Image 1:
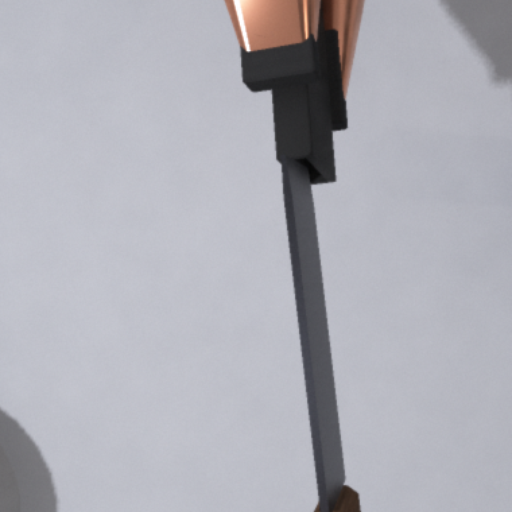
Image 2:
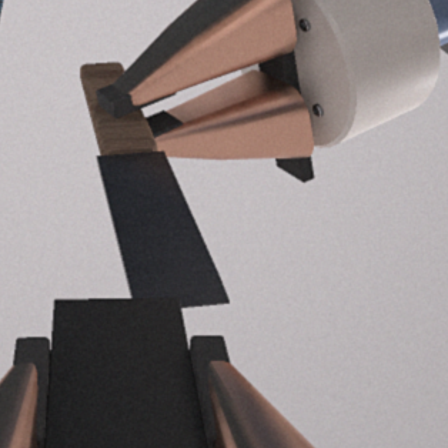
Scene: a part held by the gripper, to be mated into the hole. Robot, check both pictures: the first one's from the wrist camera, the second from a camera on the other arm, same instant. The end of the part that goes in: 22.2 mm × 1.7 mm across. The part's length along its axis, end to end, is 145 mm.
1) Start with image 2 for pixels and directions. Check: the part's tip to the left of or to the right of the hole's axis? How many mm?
Right, 15 mm

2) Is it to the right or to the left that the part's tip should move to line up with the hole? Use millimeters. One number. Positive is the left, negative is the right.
+15

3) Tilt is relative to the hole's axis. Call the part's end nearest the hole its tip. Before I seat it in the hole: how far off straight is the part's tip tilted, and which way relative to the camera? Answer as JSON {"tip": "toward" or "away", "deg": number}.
{"tip": "away", "deg": 2}

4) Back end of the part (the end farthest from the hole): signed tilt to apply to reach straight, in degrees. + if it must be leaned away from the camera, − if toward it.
2°

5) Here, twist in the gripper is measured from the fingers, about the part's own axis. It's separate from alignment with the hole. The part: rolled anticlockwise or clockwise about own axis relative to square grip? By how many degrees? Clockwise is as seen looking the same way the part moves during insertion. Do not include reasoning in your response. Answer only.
Anticlockwise, 12°

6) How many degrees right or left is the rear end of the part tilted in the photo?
6° left.

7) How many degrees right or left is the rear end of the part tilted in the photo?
6° left.
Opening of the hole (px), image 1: (308, 171)
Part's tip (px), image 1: (295, 162)
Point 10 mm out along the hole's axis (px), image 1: (312, 214)
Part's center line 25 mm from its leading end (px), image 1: (309, 281)
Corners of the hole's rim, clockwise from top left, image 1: (286, 160), (305, 157), (327, 181), (311, 183)
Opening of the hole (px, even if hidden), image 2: (116, 312)
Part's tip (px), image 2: (182, 306)
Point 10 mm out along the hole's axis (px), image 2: (115, 284)
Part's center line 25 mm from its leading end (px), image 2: (160, 240)
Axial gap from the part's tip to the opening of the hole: 1 mm
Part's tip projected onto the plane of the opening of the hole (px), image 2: (183, 310)
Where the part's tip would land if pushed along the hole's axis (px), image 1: (294, 155)
